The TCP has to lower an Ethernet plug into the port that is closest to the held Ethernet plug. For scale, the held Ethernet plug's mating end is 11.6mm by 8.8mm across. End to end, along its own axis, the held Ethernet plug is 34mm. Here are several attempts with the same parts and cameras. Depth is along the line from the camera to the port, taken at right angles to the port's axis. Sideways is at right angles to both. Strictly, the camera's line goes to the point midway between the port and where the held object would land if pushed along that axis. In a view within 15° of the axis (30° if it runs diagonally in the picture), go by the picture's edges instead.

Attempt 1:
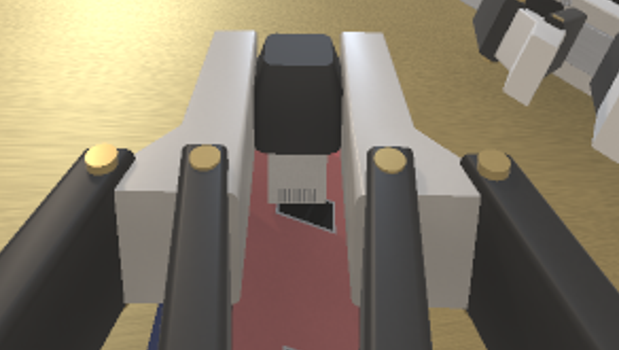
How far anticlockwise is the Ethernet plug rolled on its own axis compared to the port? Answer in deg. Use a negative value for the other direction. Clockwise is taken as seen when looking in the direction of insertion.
1.8
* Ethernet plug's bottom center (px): [297, 191]
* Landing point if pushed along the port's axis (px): [291, 202]

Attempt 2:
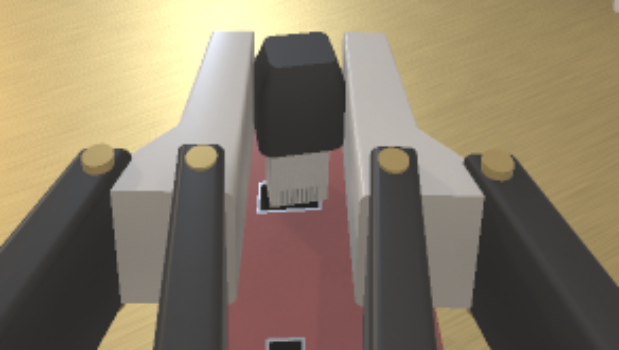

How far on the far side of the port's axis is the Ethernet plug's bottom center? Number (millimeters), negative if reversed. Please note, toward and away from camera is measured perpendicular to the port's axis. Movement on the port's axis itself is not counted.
0.0

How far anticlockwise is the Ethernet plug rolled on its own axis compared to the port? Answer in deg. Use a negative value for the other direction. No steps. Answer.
11.5
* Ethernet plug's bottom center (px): [296, 191]
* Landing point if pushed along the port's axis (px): [296, 194]

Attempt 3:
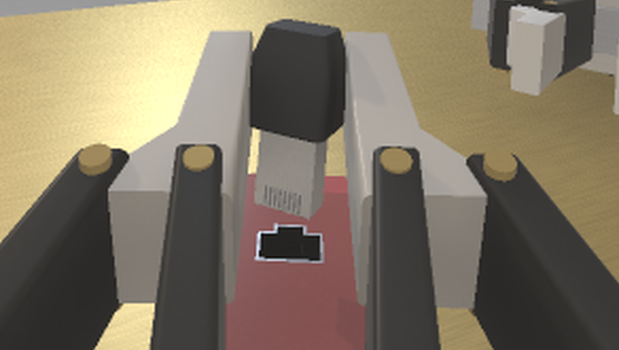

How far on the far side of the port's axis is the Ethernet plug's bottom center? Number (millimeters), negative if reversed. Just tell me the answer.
-1.6

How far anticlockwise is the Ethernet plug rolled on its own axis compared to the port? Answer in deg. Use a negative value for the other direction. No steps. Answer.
-23.6
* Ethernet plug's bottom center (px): [288, 204]
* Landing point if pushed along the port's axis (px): [285, 252]
